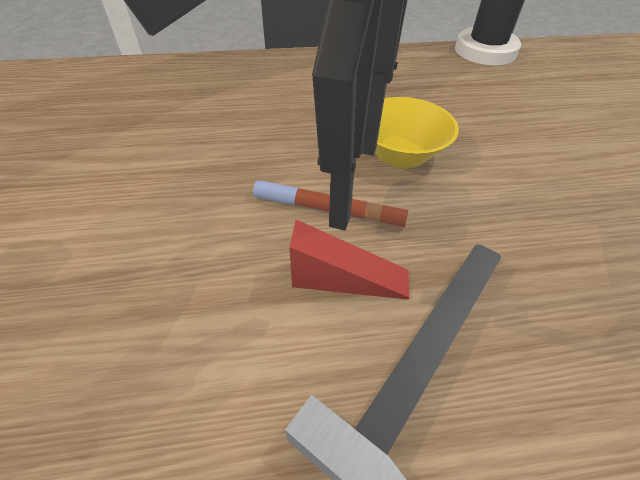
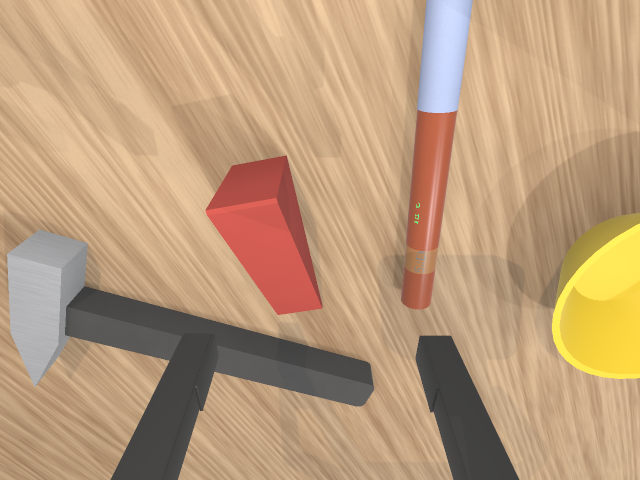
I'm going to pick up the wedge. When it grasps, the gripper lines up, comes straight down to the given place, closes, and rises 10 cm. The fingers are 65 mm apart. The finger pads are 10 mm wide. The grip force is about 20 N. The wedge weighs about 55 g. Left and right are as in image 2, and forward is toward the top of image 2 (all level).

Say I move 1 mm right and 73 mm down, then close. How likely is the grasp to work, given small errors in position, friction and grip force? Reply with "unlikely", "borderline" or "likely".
unlikely
